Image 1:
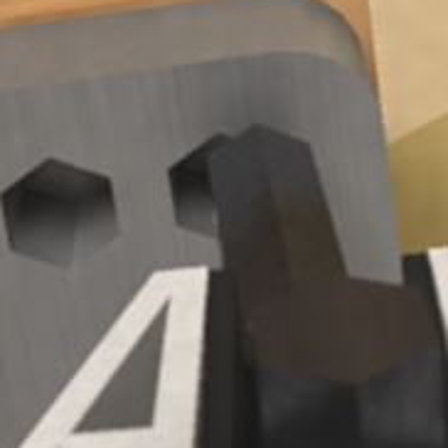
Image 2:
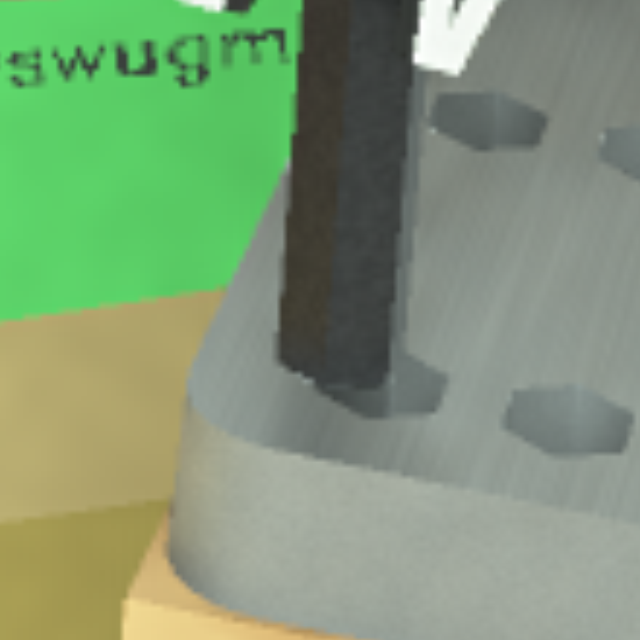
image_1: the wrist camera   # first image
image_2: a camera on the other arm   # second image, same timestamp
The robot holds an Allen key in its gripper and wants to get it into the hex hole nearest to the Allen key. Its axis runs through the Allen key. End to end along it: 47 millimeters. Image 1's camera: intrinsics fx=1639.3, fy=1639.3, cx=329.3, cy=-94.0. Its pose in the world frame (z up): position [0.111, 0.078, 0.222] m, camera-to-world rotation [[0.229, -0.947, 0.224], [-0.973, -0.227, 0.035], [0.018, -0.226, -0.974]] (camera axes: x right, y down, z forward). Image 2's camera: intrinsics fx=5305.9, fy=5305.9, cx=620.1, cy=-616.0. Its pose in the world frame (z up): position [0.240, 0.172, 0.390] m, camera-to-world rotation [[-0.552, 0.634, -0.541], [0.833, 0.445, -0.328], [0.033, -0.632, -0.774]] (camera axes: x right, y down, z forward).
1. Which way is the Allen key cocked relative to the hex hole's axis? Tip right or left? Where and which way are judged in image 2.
Right

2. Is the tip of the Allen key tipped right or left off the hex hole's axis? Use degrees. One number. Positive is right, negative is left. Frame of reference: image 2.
3
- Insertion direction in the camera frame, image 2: [-0.13, 0.93, 0.34]
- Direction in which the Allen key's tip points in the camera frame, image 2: [-0.09, 0.94, 0.34]
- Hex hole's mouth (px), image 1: (226, 189)
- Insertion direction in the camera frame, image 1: [-0.09, -0.30, 0.95]

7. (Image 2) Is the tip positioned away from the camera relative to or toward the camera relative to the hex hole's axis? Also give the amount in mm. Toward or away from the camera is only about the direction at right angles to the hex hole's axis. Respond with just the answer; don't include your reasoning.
Toward, 1 mm

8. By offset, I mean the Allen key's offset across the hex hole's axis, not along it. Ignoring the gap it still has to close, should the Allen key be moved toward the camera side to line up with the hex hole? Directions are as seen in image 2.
No
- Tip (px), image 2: (339, 362)
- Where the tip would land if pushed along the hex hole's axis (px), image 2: (336, 389)
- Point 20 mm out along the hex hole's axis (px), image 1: (238, 358)
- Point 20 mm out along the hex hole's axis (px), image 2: (423, 81)
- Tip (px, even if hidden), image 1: (260, 173)

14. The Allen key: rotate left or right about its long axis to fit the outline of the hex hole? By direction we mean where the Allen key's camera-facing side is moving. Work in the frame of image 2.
Right

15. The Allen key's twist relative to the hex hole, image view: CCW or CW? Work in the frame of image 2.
CW

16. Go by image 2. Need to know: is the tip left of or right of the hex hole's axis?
Left

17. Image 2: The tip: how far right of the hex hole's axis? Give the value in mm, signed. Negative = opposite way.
-3
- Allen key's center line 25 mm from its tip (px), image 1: (308, 391)
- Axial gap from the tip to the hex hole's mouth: 2 mm
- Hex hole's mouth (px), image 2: (382, 382)
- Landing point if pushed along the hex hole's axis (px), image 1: (258, 160)

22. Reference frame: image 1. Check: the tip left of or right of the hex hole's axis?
Right

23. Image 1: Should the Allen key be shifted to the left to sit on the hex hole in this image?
Yes
